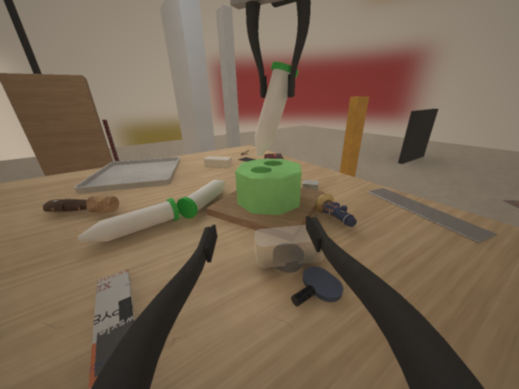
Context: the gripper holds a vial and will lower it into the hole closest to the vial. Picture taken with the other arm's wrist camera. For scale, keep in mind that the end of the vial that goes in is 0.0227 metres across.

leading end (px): [259, 155]
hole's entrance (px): [261, 169]
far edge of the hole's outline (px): [261, 166]
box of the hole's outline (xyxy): [251, 166, 272, 172]
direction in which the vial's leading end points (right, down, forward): [-0.29, 0.90, 0.33]
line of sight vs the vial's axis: 81°
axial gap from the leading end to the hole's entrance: 19 mm
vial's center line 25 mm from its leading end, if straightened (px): [258, 133]
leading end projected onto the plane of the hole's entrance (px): [259, 170]
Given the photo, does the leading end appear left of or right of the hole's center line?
left
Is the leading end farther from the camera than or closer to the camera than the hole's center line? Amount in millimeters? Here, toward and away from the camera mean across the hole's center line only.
Unclear from this view: probably between 14 mm closer and 3 mm farther. A closer look or another angle would help.
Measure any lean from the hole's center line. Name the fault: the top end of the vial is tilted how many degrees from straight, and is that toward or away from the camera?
5 degrees away from the camera
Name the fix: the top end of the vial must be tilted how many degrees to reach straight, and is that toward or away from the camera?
5 degrees toward the camera
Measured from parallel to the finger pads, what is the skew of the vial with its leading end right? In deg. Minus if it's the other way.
-14
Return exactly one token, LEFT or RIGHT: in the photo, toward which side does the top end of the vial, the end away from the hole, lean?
RIGHT
